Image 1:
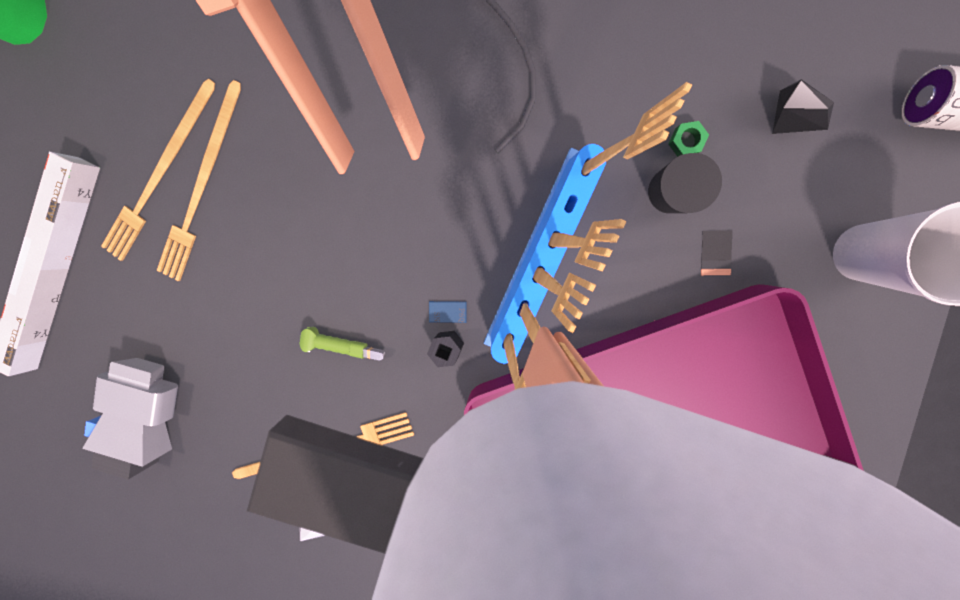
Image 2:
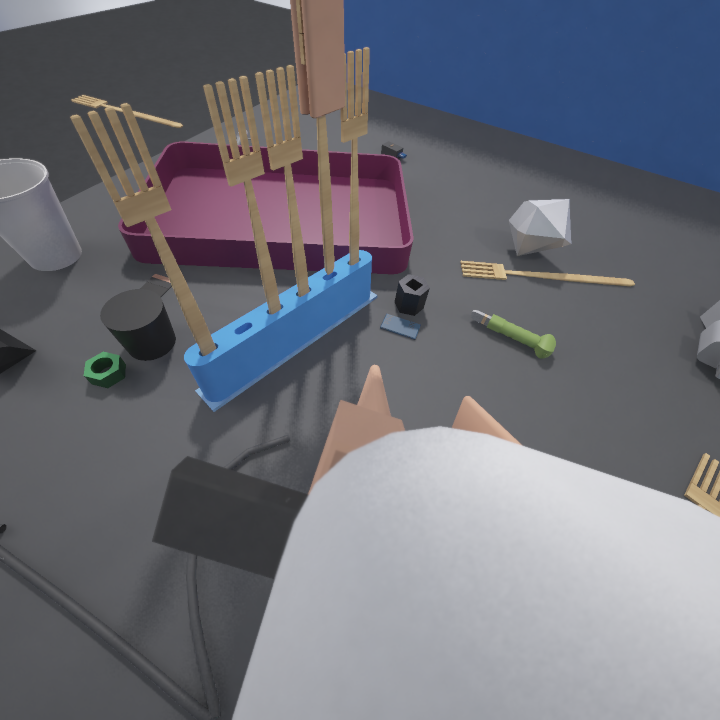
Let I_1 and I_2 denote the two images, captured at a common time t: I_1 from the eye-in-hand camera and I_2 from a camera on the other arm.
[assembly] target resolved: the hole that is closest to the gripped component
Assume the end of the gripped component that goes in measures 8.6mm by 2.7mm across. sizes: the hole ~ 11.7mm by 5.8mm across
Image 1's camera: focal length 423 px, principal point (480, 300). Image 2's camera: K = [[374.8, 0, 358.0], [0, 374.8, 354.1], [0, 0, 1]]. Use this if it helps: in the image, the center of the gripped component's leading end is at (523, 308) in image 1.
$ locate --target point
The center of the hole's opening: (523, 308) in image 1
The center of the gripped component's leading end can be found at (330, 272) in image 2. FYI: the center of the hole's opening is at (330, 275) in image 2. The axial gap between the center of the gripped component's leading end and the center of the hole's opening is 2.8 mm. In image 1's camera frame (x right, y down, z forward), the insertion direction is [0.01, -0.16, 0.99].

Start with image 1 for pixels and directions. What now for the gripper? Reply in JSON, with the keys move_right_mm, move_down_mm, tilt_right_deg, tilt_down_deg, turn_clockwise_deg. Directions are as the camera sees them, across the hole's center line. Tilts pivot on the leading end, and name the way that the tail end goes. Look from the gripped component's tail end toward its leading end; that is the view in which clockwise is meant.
{"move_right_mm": 0.3, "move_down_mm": 0.4, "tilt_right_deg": 0, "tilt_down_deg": 0, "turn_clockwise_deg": 5}
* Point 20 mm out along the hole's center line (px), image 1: (526, 314)
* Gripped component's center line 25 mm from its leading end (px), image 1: (527, 316)
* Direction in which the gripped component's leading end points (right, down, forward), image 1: [0.01, -0.16, 0.99]
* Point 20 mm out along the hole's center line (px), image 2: (328, 250)
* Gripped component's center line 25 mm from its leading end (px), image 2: (328, 240)
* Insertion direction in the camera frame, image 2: [-0.01, 0.64, 0.76]
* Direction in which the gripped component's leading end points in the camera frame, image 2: [-0.01, 0.64, 0.76]
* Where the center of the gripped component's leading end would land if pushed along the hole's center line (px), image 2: (330, 276)
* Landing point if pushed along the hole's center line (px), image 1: (522, 307)
